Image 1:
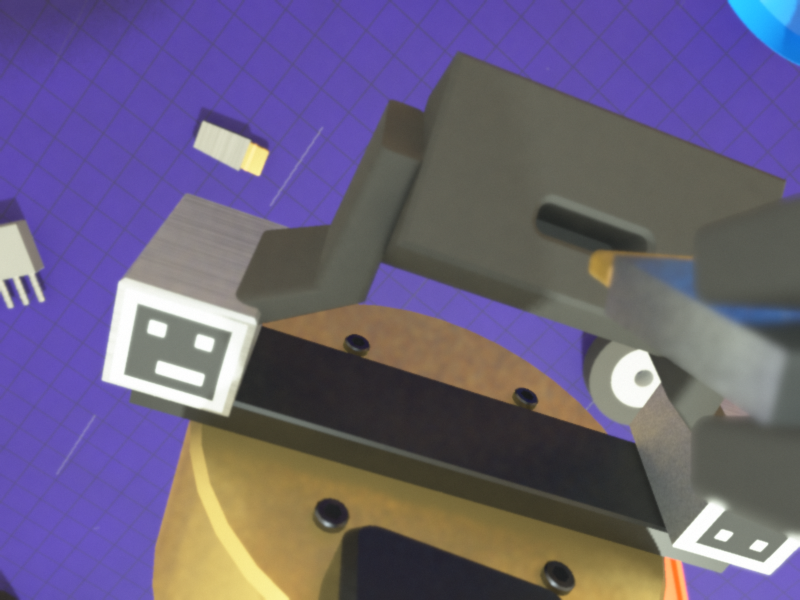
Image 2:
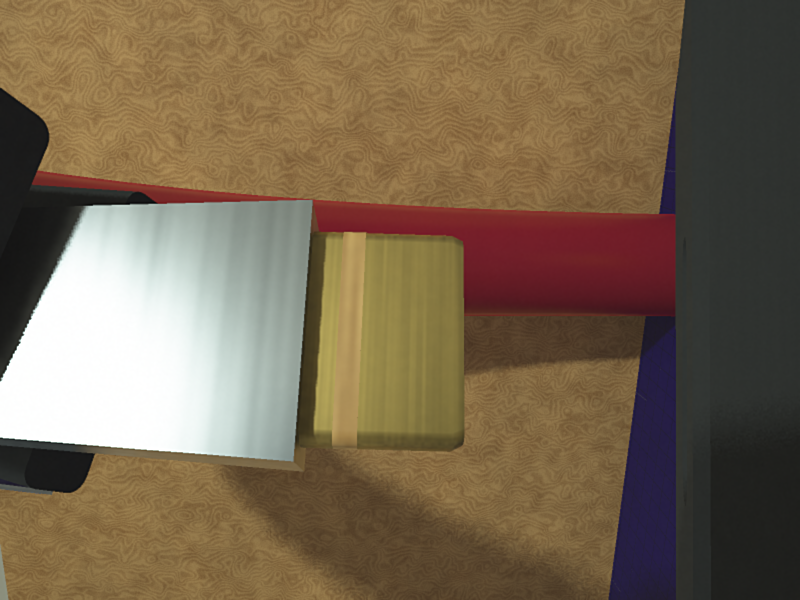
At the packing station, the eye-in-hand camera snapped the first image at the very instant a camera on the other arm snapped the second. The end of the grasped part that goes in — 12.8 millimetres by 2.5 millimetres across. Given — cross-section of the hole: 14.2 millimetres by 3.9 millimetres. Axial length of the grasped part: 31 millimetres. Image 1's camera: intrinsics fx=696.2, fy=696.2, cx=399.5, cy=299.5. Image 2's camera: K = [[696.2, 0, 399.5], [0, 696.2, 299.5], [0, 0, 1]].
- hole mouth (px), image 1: [595, 233]
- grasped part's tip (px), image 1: [651, 266]
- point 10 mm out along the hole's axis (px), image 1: [639, 218]
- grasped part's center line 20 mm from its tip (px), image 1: [767, 330]
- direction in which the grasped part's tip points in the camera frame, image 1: [-0.07, -0.28, 0.96]
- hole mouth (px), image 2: [684, 369]
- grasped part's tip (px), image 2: [461, 340]
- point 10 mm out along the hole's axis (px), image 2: [516, 363]
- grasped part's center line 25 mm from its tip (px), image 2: [32, 327]
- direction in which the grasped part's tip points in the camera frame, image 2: [1.00, 0.03, 0.01]
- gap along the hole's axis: 12.3 mm
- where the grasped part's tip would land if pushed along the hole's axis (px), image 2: [688, 345]
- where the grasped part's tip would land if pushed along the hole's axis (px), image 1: [594, 277]

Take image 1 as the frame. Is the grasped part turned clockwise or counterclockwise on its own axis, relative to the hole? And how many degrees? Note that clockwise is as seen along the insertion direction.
counterclockwise, 15°

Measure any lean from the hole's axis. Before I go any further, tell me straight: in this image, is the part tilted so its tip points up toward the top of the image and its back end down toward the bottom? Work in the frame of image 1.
Yes

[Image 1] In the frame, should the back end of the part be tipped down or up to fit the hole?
up

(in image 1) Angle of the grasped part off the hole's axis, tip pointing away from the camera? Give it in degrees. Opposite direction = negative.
11

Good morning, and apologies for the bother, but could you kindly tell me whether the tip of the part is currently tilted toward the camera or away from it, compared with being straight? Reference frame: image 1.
Away

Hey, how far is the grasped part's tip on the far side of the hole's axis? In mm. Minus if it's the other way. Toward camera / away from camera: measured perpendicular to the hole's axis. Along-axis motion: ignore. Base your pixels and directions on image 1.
-1.6

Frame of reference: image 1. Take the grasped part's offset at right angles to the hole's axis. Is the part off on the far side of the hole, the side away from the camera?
No
